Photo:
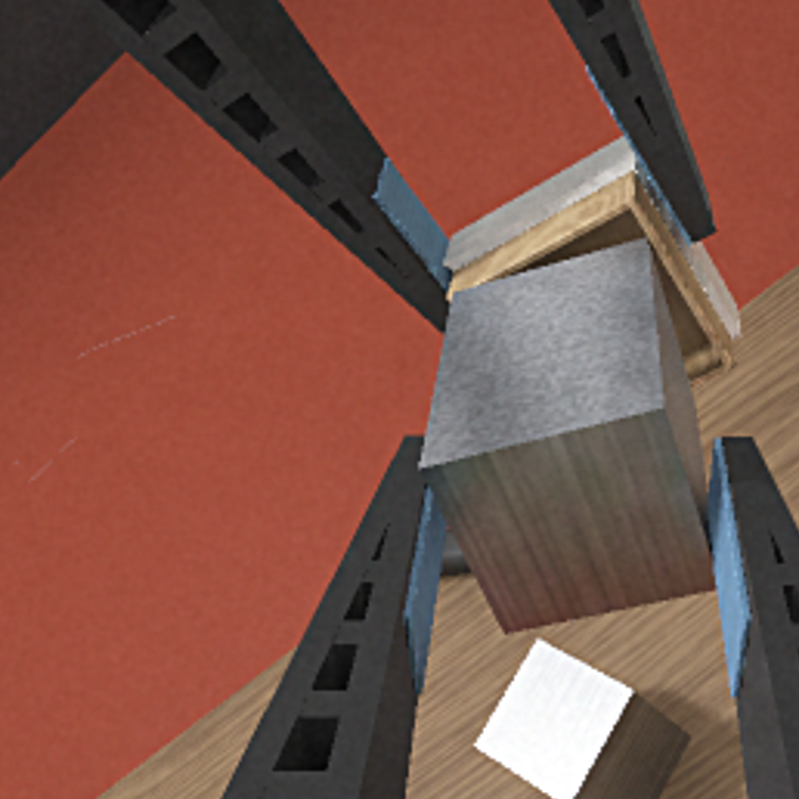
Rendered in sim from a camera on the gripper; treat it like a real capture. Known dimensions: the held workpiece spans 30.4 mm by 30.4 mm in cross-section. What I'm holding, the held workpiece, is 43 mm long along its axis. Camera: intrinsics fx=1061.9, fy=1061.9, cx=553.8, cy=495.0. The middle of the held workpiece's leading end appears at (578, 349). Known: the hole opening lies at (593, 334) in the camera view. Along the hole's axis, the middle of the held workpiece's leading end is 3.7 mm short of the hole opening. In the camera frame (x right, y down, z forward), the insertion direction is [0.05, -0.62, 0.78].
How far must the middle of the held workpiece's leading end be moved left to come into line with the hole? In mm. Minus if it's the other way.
-2.2
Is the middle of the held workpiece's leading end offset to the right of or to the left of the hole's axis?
left
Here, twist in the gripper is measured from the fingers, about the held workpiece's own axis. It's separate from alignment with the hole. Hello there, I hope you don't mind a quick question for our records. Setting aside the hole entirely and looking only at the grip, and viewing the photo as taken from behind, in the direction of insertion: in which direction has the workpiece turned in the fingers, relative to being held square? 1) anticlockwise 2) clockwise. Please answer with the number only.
1
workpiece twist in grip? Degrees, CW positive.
-17°
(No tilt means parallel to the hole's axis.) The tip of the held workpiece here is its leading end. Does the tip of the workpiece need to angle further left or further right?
Further right
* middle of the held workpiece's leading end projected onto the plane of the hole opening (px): (579, 337)
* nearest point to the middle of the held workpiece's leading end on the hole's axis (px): (592, 346)
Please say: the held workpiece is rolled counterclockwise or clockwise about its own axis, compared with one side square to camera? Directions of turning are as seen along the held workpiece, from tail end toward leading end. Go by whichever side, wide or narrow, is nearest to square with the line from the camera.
counterclockwise
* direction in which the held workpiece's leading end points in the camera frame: [0.02, -0.64, 0.77]
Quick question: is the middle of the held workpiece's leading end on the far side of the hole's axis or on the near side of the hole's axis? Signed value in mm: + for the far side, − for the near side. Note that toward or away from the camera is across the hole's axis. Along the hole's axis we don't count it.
0.7
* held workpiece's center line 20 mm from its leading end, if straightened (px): (573, 420)
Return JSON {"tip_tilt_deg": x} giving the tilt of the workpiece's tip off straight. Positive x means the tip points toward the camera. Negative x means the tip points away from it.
{"tip_tilt_deg": 2}
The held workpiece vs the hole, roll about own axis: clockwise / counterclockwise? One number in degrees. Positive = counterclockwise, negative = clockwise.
-14
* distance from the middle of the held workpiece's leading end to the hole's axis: 2.3 mm
